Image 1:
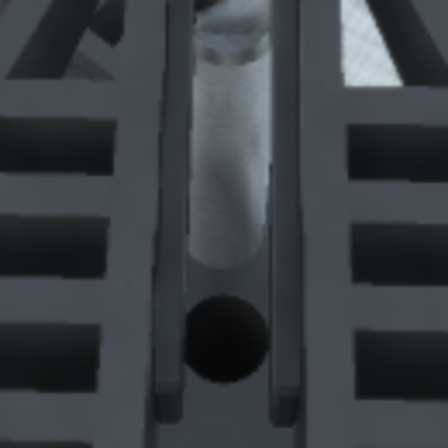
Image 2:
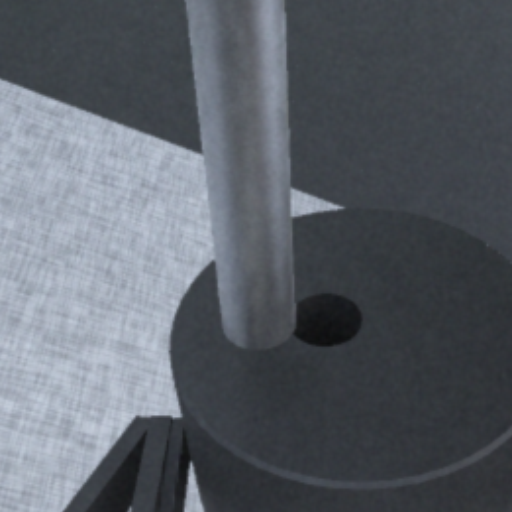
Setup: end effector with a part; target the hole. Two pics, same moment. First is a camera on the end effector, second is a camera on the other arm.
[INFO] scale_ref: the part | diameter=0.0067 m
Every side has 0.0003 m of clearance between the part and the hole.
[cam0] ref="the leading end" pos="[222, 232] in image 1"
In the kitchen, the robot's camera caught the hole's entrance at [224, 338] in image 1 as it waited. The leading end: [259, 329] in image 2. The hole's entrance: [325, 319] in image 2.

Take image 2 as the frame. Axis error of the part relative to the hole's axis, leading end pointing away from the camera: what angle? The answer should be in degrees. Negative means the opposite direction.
-1
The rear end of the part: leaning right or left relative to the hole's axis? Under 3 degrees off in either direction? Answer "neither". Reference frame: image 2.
neither
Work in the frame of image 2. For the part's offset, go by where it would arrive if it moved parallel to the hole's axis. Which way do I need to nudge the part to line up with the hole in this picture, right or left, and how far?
Right, 6 mm
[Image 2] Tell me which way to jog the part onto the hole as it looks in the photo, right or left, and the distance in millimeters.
Right, 6 millimeters
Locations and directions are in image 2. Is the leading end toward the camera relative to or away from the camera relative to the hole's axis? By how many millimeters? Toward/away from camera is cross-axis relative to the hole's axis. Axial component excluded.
Toward, 4 mm
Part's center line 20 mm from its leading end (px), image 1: [225, 127]
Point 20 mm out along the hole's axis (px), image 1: [225, 238]
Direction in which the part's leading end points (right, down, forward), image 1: [0.00, 0.54, 0.84]
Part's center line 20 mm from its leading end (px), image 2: [245, 140]
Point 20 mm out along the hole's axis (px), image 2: [319, 146]
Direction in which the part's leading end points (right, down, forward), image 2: [-0.01, 0.64, 0.77]
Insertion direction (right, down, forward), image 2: [0.01, 0.62, 0.78]
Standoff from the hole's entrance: 4 mm
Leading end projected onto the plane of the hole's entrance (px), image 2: [262, 355]
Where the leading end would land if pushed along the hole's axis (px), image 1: [222, 249]
